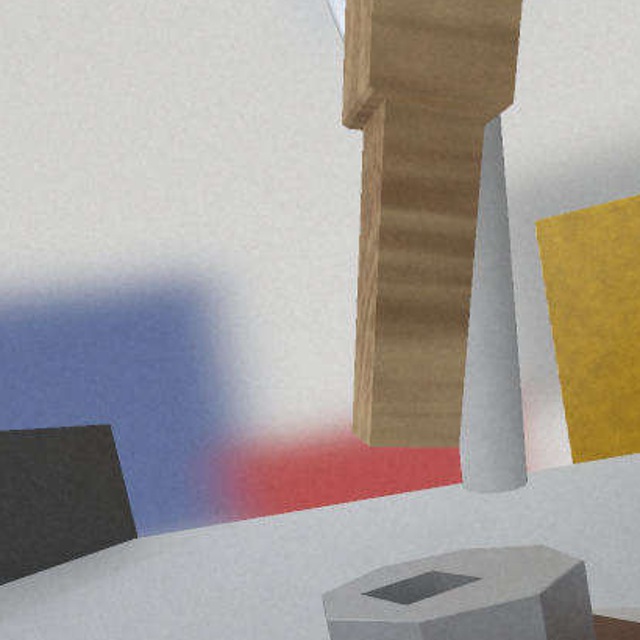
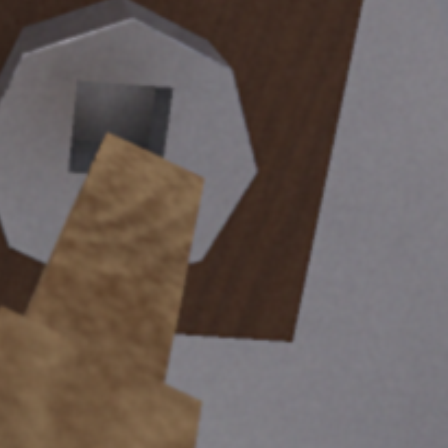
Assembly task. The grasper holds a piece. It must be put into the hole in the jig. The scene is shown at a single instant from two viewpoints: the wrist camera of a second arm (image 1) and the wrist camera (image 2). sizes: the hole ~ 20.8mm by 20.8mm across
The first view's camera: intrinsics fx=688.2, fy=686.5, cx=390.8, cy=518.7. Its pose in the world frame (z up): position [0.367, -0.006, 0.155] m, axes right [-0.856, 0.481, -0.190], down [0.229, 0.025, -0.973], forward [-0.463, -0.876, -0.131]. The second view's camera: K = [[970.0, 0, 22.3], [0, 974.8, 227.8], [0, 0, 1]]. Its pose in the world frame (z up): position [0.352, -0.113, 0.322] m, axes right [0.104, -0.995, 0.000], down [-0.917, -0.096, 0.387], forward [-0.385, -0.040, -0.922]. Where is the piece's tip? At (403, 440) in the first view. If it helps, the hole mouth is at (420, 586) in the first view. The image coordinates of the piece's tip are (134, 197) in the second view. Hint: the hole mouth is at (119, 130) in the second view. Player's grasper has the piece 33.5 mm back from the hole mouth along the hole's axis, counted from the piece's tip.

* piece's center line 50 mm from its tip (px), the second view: (82, 356)
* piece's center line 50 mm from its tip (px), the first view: (417, 198)
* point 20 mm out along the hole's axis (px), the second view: (129, 160)
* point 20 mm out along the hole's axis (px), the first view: (404, 501)
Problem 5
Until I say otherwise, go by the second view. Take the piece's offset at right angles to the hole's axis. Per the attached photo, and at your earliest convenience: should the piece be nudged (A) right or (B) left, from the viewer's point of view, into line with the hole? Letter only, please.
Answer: A
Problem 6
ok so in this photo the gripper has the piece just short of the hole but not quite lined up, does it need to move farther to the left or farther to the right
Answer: farther to the right
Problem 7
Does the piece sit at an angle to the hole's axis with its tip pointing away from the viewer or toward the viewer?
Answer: toward
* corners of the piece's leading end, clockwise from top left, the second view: (107, 132), (205, 178), (159, 259), (67, 215)
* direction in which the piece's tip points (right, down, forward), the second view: [0.24, -0.48, 0.84]
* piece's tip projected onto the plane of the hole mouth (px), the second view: (118, 142)
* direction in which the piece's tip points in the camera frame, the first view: [-0.05, 0.96, 0.26]
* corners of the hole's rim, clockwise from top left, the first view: (360, 594), (432, 570), (484, 578), (406, 605)
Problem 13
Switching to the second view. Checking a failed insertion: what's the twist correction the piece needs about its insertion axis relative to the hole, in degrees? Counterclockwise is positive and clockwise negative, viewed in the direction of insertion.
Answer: 18°
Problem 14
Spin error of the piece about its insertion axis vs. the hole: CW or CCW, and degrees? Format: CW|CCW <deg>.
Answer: CW 18
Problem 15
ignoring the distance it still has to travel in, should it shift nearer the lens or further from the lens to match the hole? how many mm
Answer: nearer the lens, 2 mm
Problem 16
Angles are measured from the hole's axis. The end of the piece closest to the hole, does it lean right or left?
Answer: It leans right.
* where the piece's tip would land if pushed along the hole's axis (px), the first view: (430, 583)
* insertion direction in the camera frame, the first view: [0.19, 0.97, 0.13]
